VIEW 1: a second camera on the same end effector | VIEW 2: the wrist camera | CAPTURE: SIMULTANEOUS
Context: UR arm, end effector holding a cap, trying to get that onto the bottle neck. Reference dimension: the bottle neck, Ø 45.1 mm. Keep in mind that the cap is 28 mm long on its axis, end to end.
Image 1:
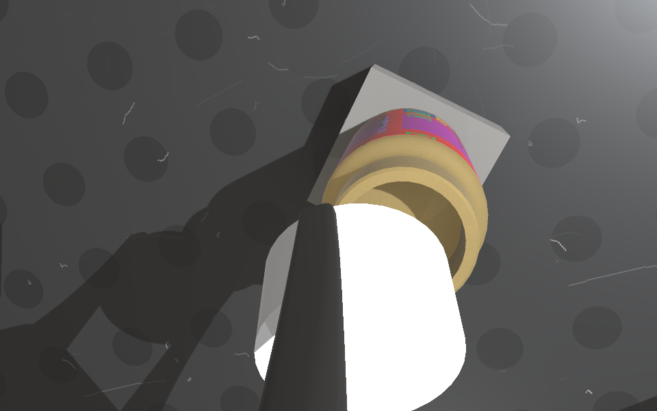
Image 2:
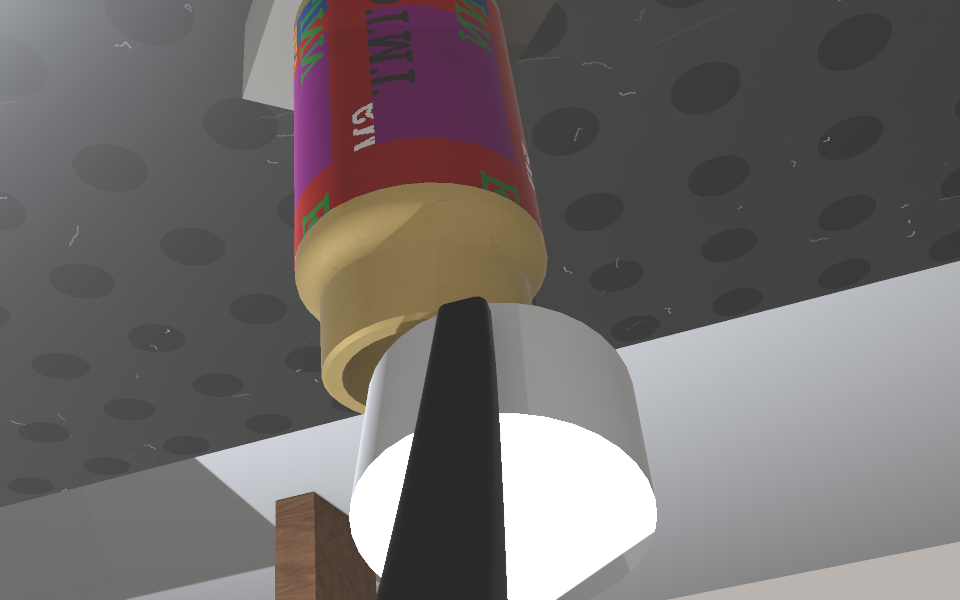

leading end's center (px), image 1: (356, 276)
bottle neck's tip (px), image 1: (401, 242)
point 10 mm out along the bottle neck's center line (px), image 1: (401, 254)
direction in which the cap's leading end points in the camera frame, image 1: [0.01, -0.59, 0.81]
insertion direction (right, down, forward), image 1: [0.13, -0.27, 0.96]
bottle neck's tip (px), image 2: (433, 374)
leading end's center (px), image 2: (500, 408)
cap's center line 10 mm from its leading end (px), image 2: (501, 446)
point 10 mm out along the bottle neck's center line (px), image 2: (437, 418)
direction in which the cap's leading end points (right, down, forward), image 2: [0.01, -0.59, 0.81]
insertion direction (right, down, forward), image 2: [-0.12, -0.83, 0.54]
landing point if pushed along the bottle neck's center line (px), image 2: (492, 352)
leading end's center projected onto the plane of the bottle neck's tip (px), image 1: (359, 261)
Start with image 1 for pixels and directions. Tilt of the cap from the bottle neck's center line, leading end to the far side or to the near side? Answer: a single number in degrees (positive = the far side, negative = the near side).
-20
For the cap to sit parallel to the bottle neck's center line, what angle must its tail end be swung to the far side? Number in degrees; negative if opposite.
-20
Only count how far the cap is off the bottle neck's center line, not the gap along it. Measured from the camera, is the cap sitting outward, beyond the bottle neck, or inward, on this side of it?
Outward
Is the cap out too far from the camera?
Yes
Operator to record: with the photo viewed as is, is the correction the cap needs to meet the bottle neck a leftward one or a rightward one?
Rightward
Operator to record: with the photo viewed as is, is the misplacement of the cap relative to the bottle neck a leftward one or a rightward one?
Leftward
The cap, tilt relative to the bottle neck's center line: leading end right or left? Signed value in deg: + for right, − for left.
-9
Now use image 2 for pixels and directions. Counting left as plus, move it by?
13 mm
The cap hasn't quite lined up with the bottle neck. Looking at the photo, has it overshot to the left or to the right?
It has overshot to the right.
